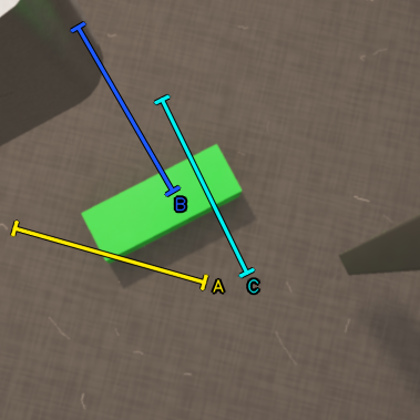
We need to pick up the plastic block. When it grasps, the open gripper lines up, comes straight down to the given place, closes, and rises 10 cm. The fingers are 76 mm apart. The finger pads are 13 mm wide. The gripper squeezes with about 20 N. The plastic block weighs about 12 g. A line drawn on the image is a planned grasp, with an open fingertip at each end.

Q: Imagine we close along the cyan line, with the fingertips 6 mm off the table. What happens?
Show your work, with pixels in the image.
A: Open fingertips: (162, 99) and (246, 272)
Way in: clear.
The fingers overlap it by 5 mm from their tips.
Width at the pads: 20 mm
Once gripped, the pads press on it head-on.
Weight: about 12 g
Center of mass: (162, 204), 18 mm horizontally from the middle of where it's gripped
The pads can hold that.
Answer: It's held firmly, and lifts cleanly.
